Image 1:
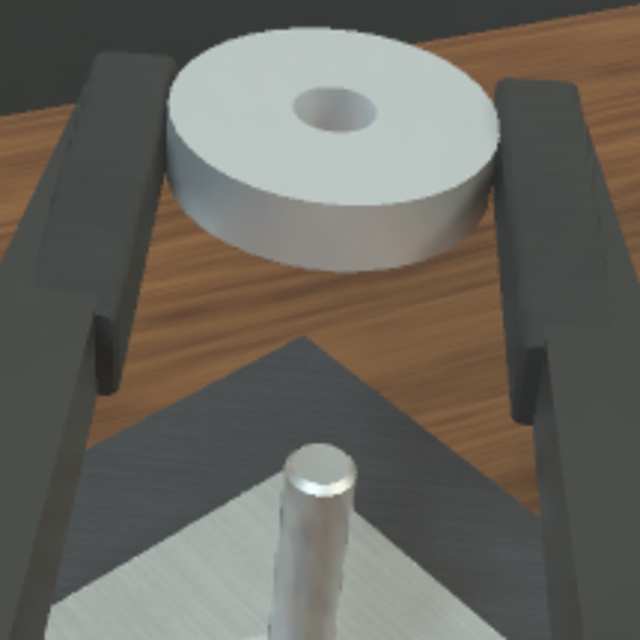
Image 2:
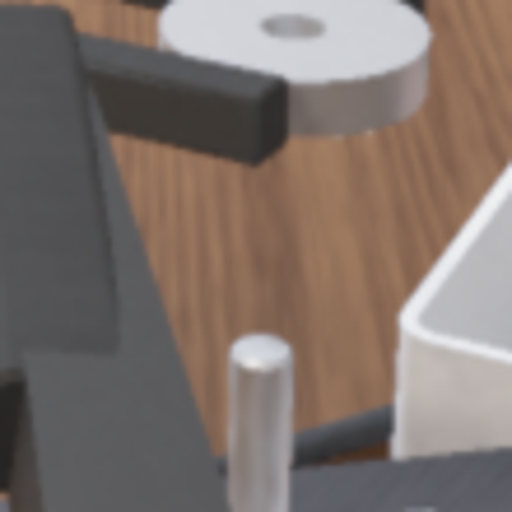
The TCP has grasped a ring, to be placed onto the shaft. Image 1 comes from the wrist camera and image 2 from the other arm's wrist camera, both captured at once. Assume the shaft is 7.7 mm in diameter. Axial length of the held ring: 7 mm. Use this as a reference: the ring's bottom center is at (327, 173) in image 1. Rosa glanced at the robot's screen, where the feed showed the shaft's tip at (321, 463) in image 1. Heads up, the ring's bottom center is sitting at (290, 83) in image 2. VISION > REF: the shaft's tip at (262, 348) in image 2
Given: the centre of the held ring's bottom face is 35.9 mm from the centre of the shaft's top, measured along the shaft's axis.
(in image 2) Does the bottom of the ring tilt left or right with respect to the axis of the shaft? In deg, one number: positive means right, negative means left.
0
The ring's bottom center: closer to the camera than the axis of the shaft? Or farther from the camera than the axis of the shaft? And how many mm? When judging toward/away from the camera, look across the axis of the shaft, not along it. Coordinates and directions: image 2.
farther, 1.8 mm
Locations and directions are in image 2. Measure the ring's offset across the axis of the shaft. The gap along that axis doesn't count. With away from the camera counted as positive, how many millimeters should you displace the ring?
-1.8 mm
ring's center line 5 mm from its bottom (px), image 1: (332, 130)
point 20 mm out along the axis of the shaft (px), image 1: (338, 314)
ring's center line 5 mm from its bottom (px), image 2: (292, 45)
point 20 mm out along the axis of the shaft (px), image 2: (268, 205)
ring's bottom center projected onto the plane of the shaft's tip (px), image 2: (280, 342)
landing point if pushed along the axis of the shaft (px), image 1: (298, 453)
